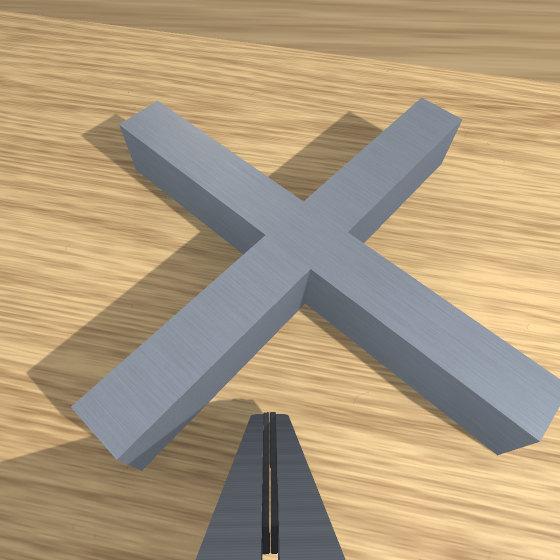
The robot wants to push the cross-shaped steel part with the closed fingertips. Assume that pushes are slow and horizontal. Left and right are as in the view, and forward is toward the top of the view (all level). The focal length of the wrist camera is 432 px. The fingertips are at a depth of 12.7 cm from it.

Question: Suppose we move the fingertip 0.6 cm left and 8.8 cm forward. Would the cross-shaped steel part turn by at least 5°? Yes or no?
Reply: Yes

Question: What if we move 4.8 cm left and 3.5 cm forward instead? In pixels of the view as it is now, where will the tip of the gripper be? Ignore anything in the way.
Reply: (126, 315)

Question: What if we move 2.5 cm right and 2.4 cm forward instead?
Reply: (348, 348)

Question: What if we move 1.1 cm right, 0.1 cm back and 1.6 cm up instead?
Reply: (312, 416)
